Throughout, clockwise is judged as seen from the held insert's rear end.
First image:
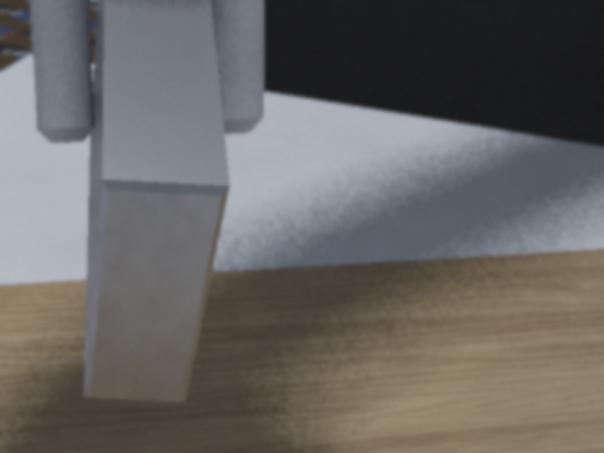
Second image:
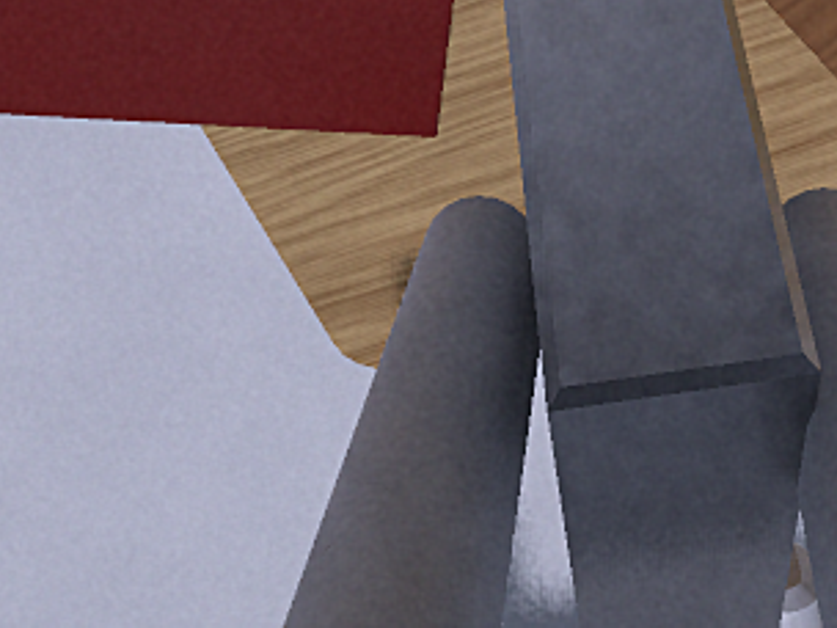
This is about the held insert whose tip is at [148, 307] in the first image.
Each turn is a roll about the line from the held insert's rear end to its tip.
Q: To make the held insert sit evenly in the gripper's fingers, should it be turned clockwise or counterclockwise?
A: Clockwise

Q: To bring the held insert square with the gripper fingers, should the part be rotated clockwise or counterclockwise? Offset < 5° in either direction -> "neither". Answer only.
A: Clockwise
